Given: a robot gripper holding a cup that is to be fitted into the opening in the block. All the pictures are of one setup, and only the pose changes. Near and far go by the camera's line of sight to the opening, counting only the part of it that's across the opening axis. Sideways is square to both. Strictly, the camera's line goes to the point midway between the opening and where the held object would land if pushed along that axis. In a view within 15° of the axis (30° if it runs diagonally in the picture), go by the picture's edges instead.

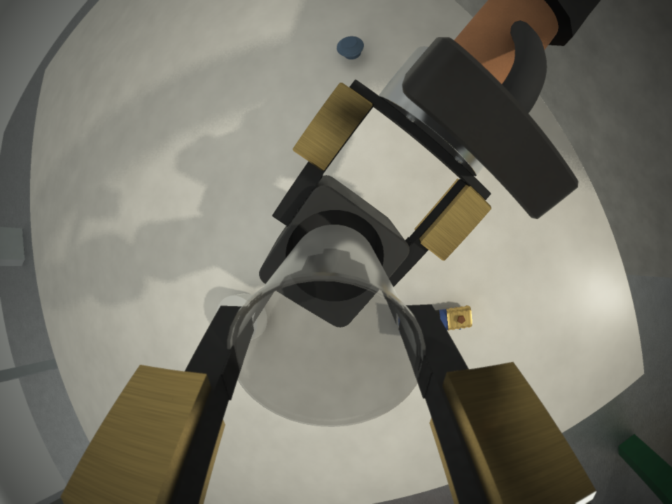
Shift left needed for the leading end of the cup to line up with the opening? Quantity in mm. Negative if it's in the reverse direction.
-0.5
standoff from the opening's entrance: 12.7 mm

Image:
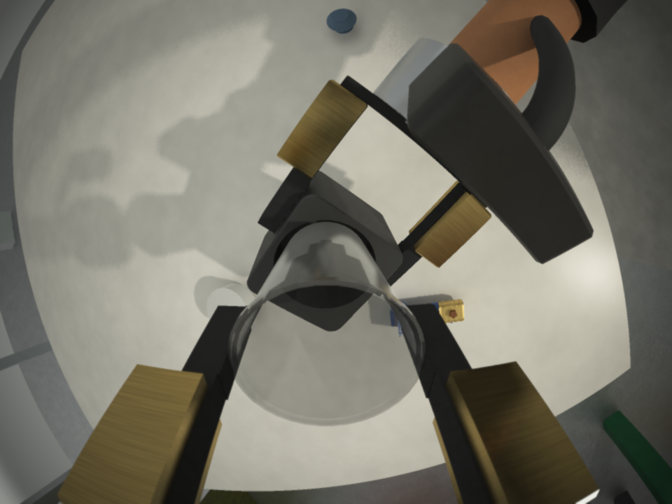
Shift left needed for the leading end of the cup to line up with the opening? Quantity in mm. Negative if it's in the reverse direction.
0.6
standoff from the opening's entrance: 2.9 mm

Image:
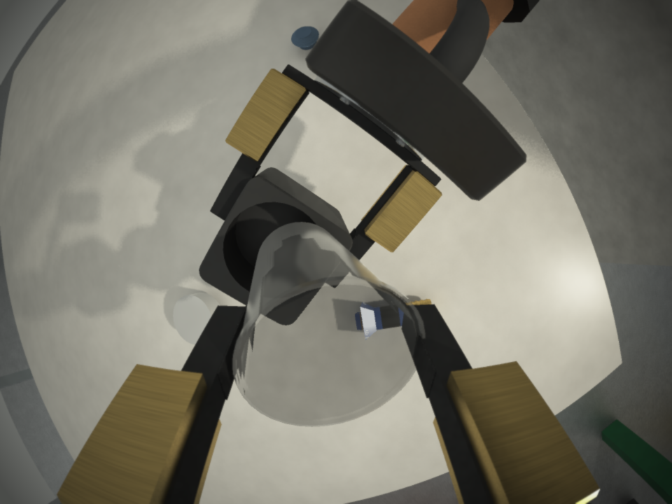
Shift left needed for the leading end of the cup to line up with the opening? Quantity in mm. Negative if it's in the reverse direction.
15.1
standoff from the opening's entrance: 6.5 mm

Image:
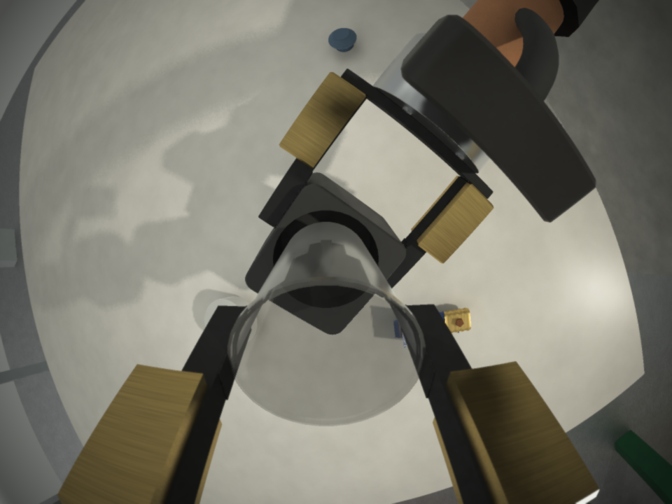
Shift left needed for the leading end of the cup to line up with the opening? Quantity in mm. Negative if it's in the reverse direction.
0.0
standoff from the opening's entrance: 0.2 mm

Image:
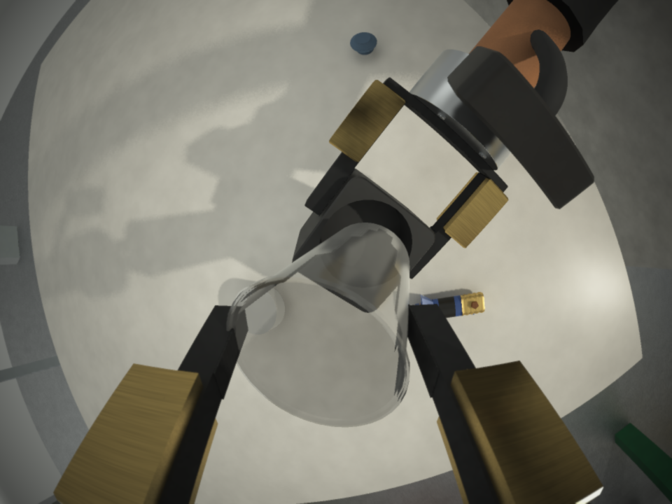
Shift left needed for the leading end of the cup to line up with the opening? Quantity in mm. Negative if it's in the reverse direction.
-3.2
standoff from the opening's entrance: 25.3 mm

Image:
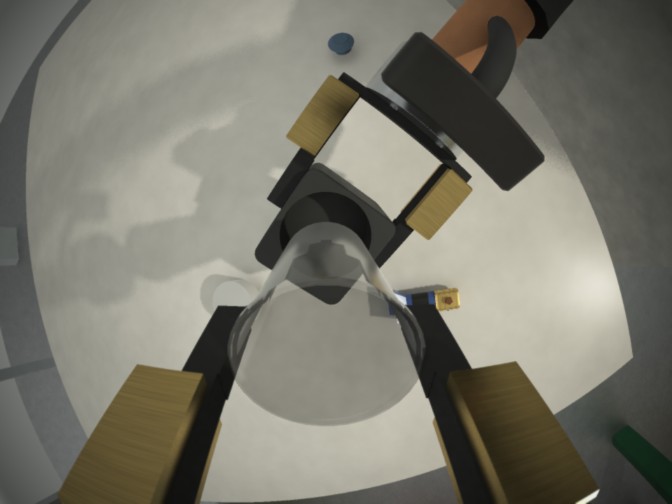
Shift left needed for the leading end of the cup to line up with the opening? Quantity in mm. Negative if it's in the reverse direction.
0.1
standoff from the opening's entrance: 28.5 mm

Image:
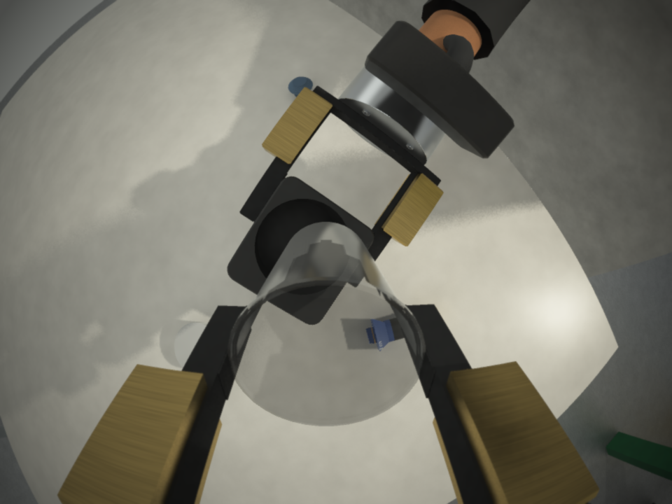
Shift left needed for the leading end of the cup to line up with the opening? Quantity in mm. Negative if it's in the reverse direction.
10.2
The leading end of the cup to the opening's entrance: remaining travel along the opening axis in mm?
Can't tell exactly when looking along the axis: roughly 15 to 33 mm. A side view would help.

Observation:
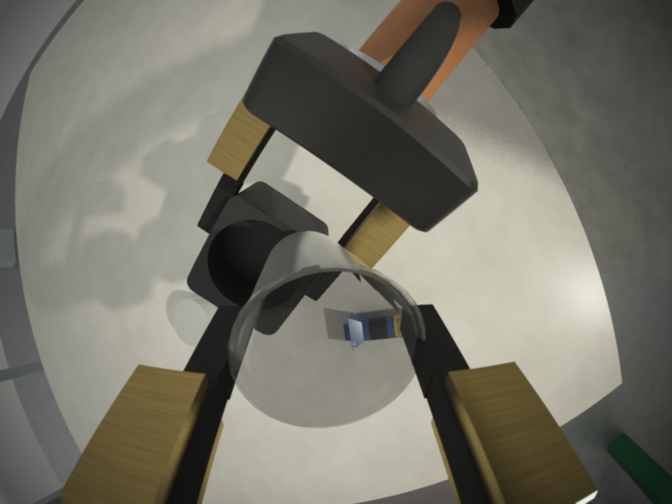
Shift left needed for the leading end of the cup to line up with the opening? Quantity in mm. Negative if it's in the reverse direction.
29.9
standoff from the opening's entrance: 8.2 mm
